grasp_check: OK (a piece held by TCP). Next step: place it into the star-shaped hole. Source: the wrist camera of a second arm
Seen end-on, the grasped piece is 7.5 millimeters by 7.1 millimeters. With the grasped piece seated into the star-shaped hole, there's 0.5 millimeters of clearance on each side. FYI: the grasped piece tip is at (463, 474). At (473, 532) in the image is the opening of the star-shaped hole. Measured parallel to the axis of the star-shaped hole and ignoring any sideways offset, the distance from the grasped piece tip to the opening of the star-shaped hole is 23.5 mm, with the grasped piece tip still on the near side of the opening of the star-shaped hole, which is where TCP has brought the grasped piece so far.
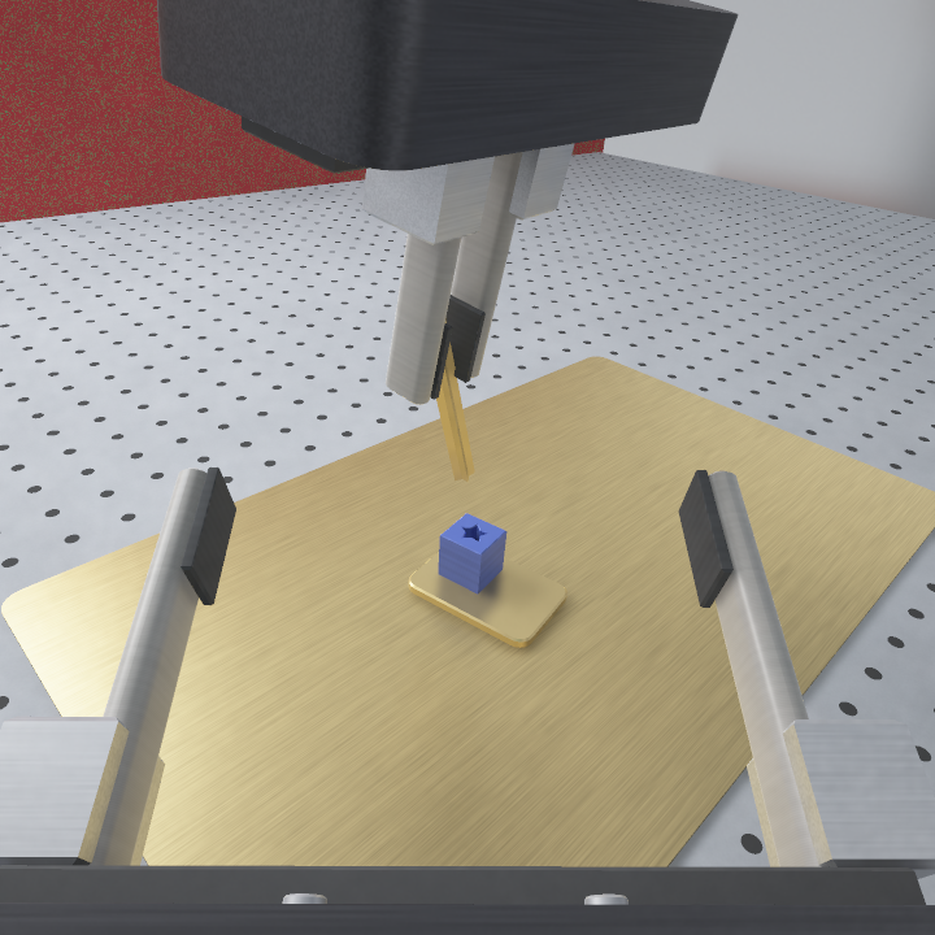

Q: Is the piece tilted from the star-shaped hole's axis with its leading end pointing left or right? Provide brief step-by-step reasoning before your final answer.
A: Leading end at (463, 474)
30 mm back along its center line: (450, 414)
If it were straight, that would be at (468, 395)
The difference has a component of 16.0 px left
At about 3.19 px/mm, that's 16.0 / 3.19 = 5.0 mm
Its tail end leans asin(5.0 / 30) = 10° that way, so its leading end points right
Answer: Right

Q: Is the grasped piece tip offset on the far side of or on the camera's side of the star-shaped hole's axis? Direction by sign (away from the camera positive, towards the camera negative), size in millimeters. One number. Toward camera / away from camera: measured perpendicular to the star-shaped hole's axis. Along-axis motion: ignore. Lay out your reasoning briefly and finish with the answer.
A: Leading end at (463, 474), star-shaped hole at (473, 532)
Gap along the axis ≈ 23.5 mm
Pushed straight in, it lands at (459, 528)
Its miss has a component of 2.6 px away from the camera
Scale that way ≈ 1.72 px/mm
Offset = 2.6 / 1.72 = 1.5 mm
Answer: 1.5

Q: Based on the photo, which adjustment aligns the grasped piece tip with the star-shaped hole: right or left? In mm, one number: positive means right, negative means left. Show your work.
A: Leading end at (463, 474), star-shaped hole at (473, 532)
Gap along the axis ≈ 23.5 mm
Pushed straight in, it lands at (459, 528)
Its miss has a component of 14.3 px left
Scale that way ≈ 2.8 px/mm
Offset = 14.3 / 2.8 = 5.1 mm
Answer: 5.1

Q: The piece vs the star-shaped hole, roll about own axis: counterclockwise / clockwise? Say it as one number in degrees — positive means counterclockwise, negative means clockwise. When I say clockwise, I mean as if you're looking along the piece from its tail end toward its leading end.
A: 3

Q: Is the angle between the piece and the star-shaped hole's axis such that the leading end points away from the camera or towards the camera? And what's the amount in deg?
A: 19 degrees away

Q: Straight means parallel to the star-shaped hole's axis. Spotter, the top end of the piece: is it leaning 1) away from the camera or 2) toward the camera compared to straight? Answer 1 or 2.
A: 2
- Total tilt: 21 degrees
